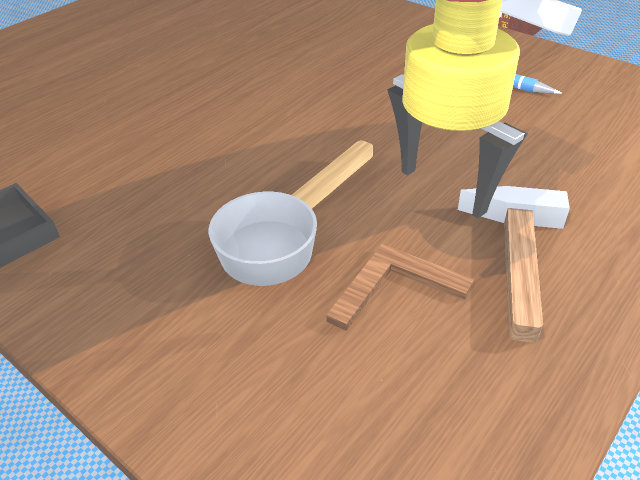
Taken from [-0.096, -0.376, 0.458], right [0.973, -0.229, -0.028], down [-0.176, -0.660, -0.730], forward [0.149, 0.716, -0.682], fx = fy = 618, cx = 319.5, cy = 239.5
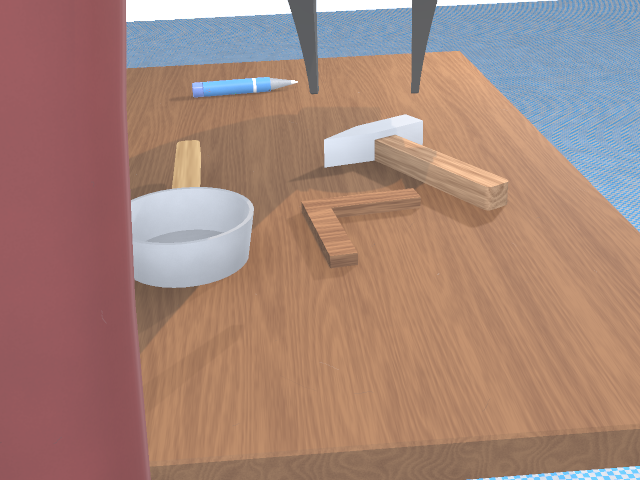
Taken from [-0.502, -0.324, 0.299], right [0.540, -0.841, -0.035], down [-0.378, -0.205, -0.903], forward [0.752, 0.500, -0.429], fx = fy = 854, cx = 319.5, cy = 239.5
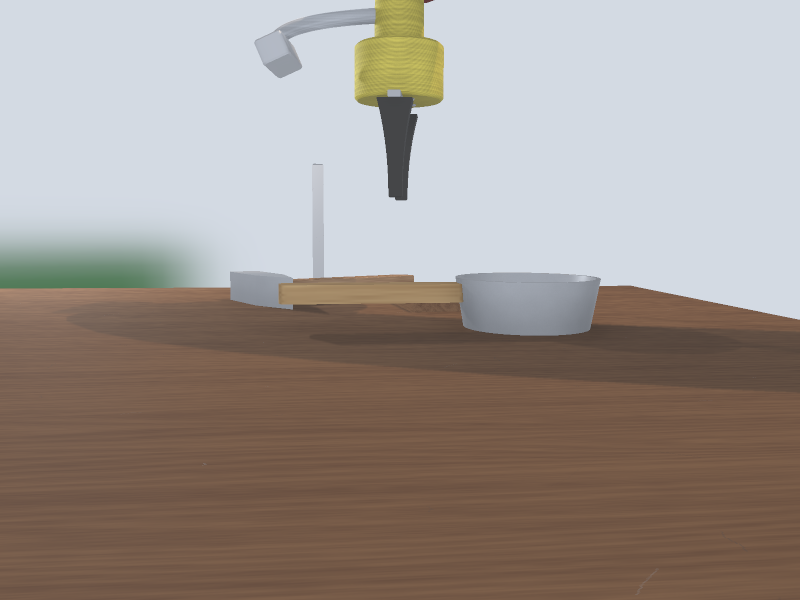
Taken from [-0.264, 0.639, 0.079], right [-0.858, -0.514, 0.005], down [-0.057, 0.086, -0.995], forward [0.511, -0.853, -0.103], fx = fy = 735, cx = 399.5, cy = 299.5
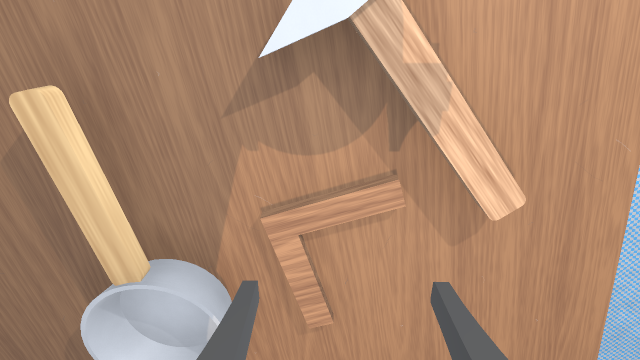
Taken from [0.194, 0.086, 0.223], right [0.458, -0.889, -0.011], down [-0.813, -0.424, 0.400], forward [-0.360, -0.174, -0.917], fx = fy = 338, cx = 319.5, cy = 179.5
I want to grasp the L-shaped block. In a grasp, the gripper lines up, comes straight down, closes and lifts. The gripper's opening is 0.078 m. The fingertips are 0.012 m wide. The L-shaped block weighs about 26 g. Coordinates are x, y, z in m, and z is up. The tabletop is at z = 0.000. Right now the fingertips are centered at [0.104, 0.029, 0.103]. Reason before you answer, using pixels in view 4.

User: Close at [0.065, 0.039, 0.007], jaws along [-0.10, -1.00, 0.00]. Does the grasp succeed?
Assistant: Open fingertips: [254, 206] and [343, 255]
Their height above the table: 0.007 m
Way in: clear.
The fingers overlap it by 0.004 m from their tips.
Width at the pads: 0.035 m
Once gripped, the pads press on it about 20° from head-on.
Weight: about 26 g
Center of mass: [318, 244], 0.030 m horizontally from the middle of where it's gripped
The pads can hold that.
Answer: Yes.
